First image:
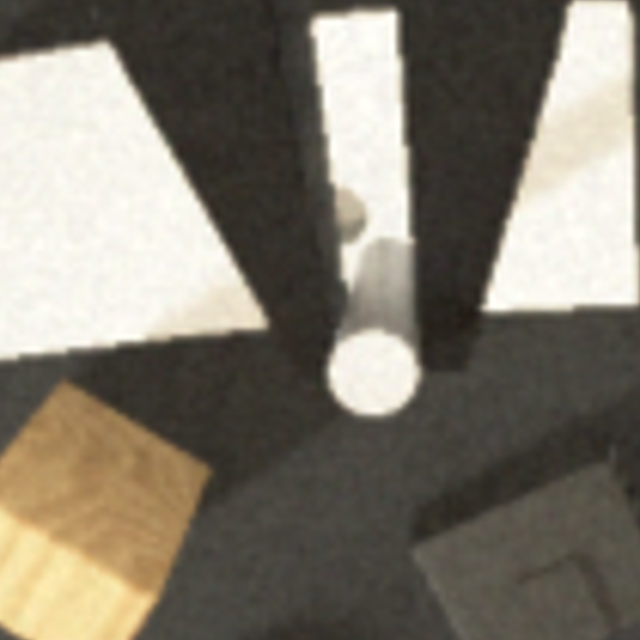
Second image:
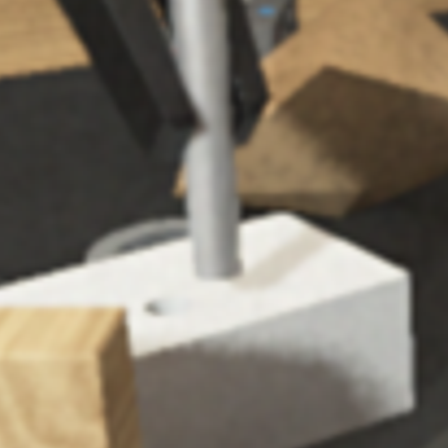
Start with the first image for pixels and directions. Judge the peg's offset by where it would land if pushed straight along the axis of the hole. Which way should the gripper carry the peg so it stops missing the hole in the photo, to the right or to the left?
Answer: It should carry it to the left.

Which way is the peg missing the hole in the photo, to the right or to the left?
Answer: It's missing it to the right.

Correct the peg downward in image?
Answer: No

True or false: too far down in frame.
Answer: True

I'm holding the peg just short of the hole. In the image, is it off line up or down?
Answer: down
